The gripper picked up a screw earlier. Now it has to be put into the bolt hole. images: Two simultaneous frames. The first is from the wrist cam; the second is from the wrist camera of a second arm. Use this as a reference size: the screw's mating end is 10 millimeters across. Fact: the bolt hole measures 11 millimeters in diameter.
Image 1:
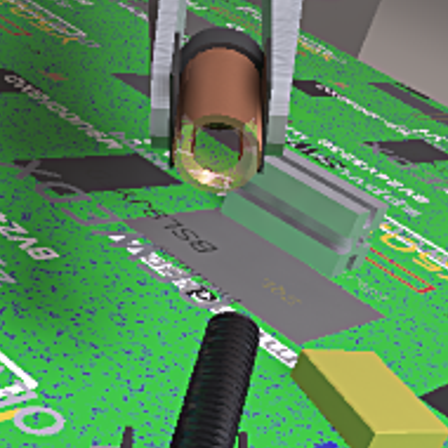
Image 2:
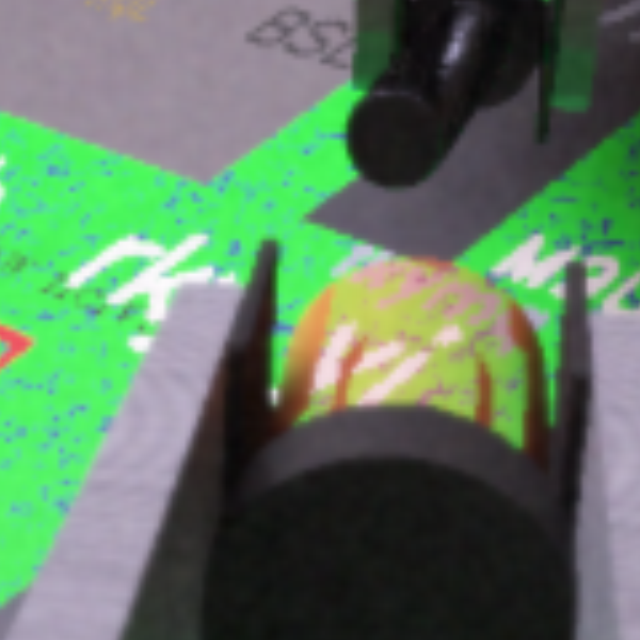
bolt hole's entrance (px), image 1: [216, 155]
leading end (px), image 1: [233, 331]
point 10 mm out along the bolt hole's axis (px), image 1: [215, 182]
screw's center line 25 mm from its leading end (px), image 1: [205, 435]
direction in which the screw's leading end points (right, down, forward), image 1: [0.20, -0.73, 0.65]
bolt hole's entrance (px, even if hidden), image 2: [415, 381]
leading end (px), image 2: [392, 141]
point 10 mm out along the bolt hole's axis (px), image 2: [421, 328]
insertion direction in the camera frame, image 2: [-0.03, 0.39, -0.92]
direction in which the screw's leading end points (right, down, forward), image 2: [-0.19, 0.37, -0.91]
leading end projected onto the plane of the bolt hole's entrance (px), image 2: [350, 375]
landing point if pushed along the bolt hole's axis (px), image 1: [238, 155]
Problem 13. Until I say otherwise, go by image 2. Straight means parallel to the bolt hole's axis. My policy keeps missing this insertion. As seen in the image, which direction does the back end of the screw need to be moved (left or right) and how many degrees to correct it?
Left, 9 degrees
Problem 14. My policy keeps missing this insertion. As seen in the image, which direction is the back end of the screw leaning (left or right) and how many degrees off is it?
Right, 9 degrees
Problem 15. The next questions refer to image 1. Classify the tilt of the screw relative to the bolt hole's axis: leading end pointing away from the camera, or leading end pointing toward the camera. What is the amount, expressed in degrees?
0°
